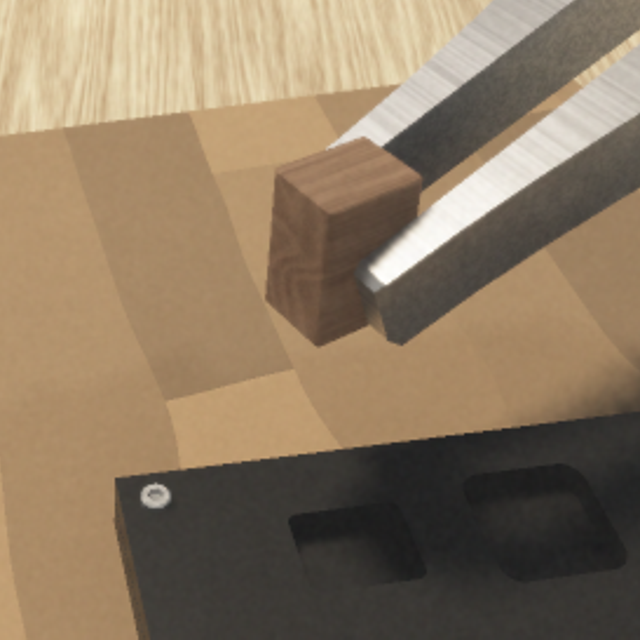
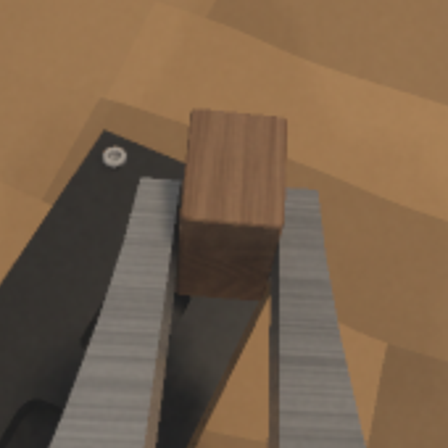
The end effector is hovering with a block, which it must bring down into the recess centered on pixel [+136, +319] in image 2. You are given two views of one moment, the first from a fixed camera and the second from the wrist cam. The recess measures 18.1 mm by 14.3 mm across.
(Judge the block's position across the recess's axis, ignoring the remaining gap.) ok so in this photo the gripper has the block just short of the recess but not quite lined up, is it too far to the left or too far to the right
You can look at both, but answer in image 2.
too far to the right

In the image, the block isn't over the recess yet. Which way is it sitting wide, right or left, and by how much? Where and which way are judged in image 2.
Right, 14.2 mm

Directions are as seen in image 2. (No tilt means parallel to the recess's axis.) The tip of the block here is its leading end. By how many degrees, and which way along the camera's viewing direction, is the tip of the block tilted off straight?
2° away from the camera

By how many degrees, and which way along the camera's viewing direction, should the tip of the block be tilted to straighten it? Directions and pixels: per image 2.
2° toward the camera

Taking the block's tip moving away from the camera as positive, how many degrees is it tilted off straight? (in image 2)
2°

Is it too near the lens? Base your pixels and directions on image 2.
Yes

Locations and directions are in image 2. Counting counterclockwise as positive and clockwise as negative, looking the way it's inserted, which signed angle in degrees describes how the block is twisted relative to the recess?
22°

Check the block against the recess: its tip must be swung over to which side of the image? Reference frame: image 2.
Right
